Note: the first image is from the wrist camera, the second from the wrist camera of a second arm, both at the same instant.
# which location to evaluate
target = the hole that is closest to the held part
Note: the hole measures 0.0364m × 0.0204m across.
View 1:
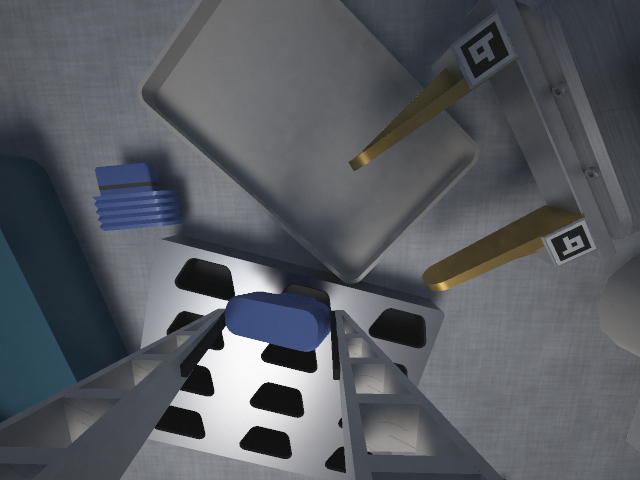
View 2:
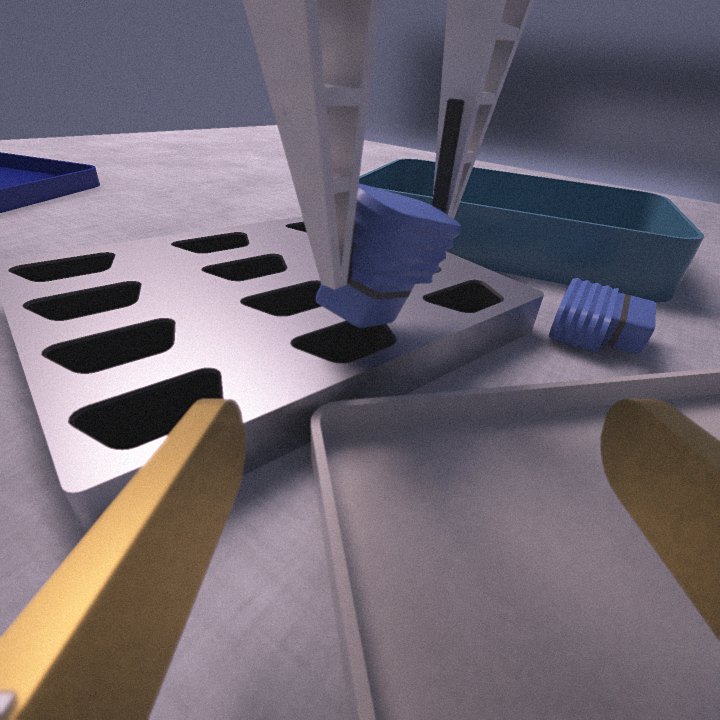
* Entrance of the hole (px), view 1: [304, 303]
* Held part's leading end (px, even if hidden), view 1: [298, 308]
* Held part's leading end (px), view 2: [361, 311]
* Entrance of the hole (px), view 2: [351, 338]
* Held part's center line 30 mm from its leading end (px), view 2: [403, 229]
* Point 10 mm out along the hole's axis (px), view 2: [352, 312]
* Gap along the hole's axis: 9.5 mm
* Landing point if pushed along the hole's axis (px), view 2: [359, 336]
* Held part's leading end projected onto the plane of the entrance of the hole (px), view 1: [299, 301]

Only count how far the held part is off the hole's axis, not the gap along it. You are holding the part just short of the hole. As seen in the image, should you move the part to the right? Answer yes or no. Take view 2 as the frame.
No

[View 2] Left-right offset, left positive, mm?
-2.8 mm

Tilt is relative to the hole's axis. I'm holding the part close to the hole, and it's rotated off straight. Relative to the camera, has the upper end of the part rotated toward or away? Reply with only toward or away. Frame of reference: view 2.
away

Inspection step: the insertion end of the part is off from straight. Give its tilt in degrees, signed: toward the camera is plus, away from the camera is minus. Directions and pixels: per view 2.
3°

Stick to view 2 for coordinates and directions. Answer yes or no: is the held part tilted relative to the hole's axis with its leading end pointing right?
No

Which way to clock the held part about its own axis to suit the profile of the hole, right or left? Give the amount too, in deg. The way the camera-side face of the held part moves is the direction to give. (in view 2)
Left, 9°

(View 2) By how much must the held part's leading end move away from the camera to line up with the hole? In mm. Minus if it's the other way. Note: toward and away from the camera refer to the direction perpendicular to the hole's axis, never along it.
-2.2

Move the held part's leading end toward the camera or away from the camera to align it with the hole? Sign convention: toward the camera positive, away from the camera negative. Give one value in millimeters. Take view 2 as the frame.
2.2
